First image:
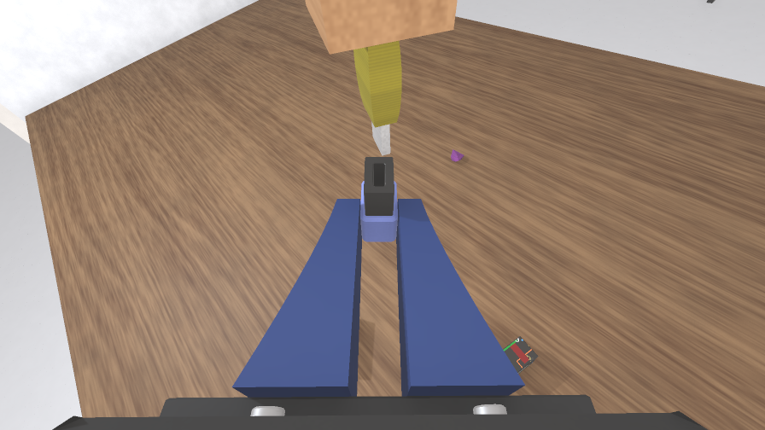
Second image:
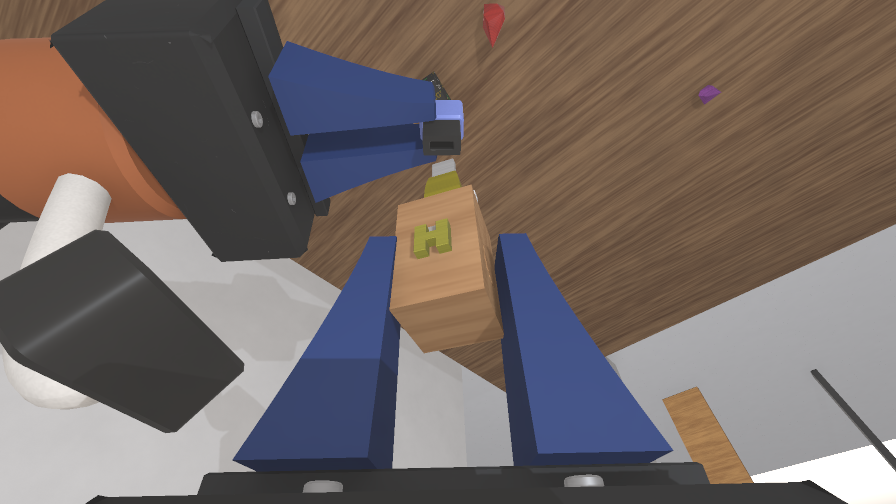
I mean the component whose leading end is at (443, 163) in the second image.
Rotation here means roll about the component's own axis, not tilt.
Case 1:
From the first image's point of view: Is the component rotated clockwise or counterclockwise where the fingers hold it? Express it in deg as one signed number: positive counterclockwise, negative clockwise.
17
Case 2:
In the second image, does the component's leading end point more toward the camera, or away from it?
Away
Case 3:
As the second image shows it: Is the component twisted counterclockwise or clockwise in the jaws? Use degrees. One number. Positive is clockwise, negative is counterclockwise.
-17
